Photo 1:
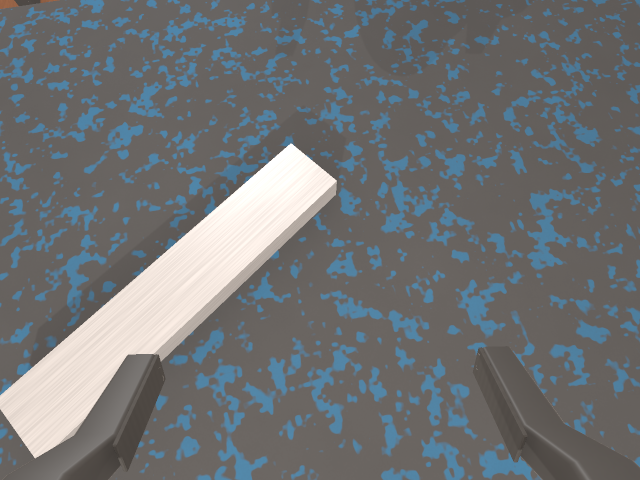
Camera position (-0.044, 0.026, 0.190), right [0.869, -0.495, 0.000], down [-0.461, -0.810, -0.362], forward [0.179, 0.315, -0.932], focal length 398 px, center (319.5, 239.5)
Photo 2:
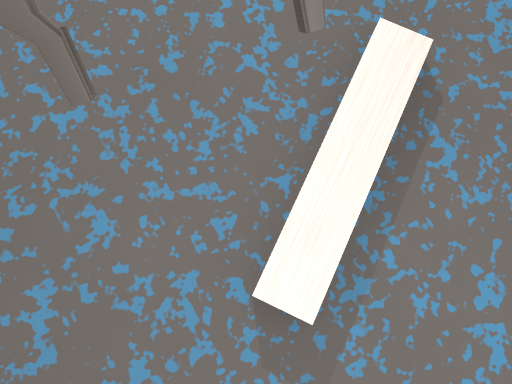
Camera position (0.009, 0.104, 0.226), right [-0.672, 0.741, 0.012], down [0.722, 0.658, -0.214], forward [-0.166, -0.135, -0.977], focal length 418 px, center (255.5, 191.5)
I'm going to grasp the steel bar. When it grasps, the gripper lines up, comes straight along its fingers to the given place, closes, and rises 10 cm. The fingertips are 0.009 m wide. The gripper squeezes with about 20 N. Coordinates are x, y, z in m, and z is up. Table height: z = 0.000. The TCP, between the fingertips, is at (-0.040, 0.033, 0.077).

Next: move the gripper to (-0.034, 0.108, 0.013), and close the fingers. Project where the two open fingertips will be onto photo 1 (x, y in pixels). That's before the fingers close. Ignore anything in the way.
(165, 227) and (341, 224)

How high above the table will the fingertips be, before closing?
0.013 m

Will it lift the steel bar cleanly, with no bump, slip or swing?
No

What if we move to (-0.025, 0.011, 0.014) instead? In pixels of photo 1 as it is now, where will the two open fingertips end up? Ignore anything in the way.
(273, 407) and (481, 402)

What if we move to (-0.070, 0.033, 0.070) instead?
(66, 426) and (377, 419)

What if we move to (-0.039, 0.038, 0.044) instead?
(193, 358) and (433, 353)

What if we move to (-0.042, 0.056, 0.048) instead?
(163, 317) and (401, 312)
